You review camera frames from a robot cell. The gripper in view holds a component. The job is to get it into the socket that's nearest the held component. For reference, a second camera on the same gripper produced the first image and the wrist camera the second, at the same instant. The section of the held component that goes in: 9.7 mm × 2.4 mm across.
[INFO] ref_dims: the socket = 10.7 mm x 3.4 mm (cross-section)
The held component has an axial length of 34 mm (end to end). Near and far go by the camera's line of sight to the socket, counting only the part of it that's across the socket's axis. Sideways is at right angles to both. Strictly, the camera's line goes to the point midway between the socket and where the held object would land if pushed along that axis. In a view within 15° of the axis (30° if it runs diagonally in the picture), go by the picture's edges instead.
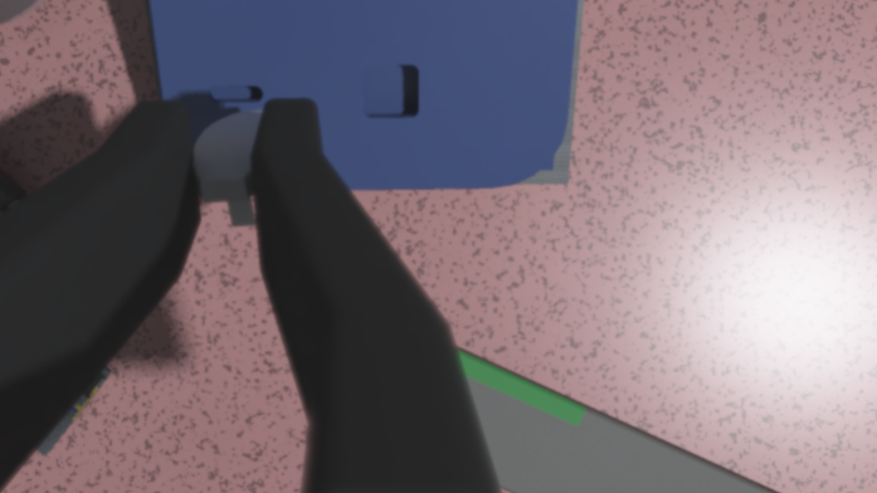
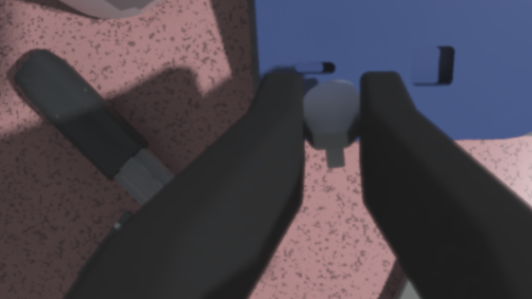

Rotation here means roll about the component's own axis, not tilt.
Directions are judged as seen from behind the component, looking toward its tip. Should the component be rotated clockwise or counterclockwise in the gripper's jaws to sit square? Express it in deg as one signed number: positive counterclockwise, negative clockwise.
-5.0
